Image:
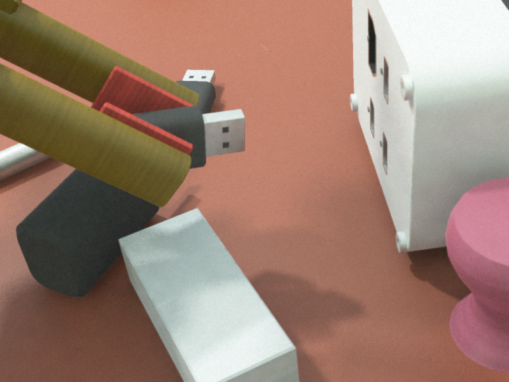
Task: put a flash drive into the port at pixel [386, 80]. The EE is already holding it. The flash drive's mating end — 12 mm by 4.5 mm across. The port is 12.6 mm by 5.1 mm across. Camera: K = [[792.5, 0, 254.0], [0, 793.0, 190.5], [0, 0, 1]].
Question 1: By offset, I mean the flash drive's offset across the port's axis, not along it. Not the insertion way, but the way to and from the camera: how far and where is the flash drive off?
9.1 mm too close to the camera
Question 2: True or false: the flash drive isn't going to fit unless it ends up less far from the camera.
False
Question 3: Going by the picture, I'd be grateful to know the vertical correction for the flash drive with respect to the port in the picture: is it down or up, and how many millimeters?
Up, 8.8 mm
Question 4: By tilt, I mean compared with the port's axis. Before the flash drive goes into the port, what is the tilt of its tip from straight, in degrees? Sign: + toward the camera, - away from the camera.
-11°
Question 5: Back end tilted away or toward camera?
toward
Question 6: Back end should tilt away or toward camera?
away
